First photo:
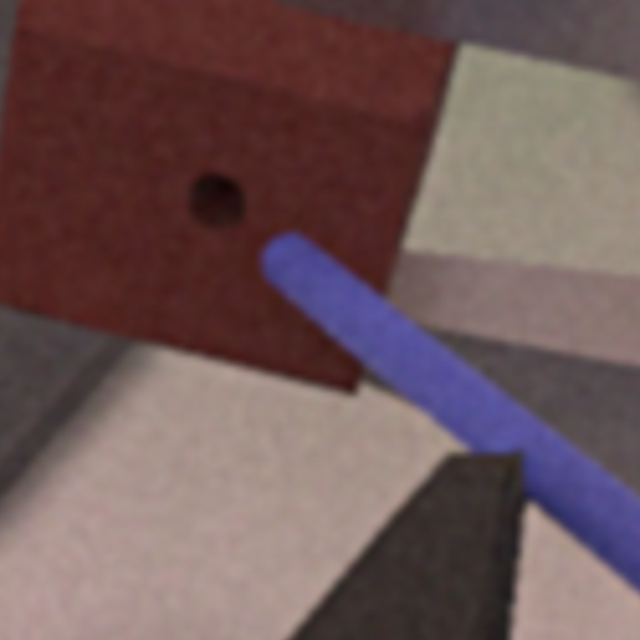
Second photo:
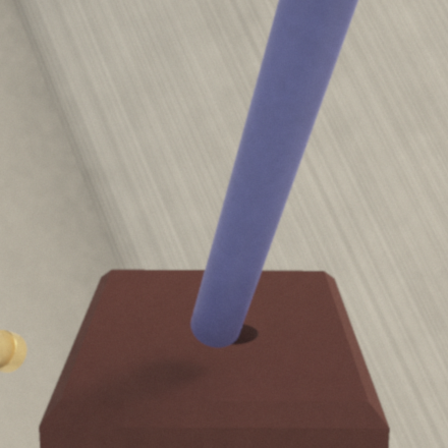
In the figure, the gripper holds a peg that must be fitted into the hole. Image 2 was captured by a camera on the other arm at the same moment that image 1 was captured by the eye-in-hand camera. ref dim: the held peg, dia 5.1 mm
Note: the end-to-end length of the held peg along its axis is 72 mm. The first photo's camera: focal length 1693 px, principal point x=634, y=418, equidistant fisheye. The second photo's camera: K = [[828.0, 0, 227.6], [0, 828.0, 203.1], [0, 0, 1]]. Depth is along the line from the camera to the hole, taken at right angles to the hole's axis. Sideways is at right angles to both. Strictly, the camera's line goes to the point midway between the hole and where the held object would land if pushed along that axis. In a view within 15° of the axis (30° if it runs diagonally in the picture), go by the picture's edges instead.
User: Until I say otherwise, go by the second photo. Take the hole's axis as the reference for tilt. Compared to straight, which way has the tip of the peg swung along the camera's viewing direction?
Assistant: Away from the camera
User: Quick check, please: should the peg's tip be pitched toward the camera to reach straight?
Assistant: Yes
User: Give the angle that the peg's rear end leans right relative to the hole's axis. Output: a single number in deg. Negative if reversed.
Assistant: +10.1
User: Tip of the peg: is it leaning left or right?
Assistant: Left.
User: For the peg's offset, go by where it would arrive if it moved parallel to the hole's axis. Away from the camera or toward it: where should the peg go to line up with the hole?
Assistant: Away from it
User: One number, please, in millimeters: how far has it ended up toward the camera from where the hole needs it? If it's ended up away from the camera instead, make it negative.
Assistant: +8.0 mm
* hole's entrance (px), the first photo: x=216, y=202
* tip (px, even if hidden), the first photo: x=285, y=258
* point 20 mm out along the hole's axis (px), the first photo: x=163, y=295
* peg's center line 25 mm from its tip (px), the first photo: x=408, y=359
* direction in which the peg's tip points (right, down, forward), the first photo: [-0.56, -0.40, 0.73]
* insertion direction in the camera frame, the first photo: [0.01, -0.50, 0.87]
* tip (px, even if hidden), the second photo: x=214, y=328
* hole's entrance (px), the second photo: x=232, y=333
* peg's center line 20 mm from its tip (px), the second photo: x=255, y=198
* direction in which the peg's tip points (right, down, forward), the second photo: [-0.18, 0.66, 0.73]
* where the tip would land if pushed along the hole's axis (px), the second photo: x=214, y=365
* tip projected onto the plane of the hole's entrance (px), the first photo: x=293, y=240
